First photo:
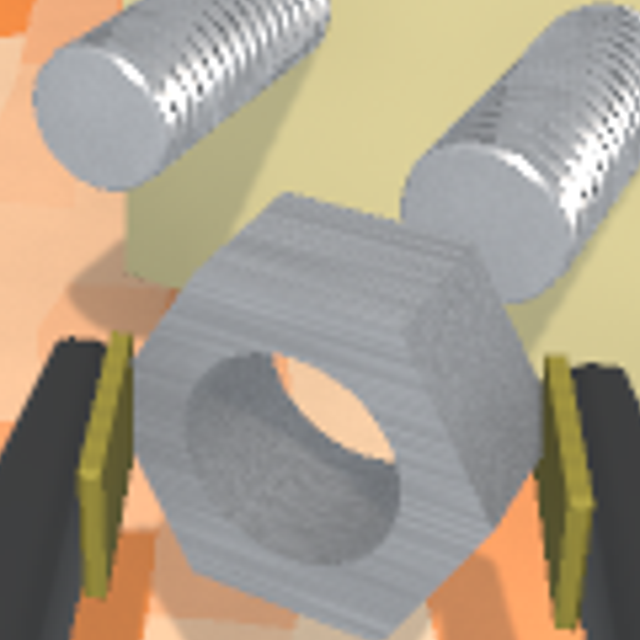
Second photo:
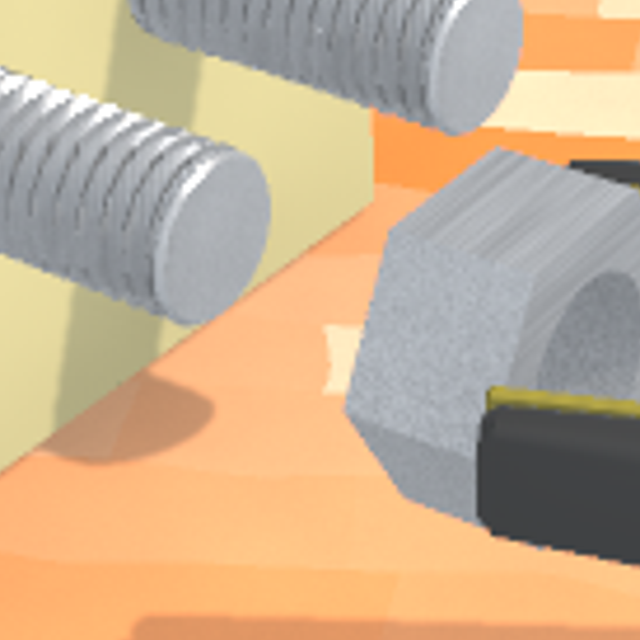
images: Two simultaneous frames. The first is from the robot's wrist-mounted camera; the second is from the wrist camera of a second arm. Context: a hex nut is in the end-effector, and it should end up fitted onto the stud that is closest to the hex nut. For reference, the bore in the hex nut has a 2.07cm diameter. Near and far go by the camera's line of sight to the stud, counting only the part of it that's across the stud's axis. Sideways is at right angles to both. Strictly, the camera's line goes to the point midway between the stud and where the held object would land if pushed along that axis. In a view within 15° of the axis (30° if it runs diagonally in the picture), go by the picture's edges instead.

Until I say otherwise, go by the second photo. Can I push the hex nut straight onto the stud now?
Yes. It's lined up and straight, so slide it straight on.
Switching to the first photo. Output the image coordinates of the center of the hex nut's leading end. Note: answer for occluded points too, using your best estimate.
(369, 364)
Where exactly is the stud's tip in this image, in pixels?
(481, 227)
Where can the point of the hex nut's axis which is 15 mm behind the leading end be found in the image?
(298, 448)
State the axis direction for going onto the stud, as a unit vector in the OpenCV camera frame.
[0.51, -0.35, 0.78]
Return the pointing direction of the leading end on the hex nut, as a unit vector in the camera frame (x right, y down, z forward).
[0.51, -0.34, 0.79]
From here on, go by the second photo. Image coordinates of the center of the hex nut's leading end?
(447, 322)
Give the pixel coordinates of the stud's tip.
(218, 240)
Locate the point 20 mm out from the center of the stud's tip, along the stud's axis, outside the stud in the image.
(371, 296)
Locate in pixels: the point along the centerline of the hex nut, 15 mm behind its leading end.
(572, 365)
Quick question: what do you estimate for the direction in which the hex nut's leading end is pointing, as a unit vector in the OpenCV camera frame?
[-0.82, -0.27, 0.50]
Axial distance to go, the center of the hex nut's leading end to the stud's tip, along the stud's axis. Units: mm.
29 mm
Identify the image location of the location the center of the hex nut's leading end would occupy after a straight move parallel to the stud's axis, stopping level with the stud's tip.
(219, 239)
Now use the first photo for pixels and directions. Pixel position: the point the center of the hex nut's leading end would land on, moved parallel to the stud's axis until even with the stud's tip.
(482, 228)
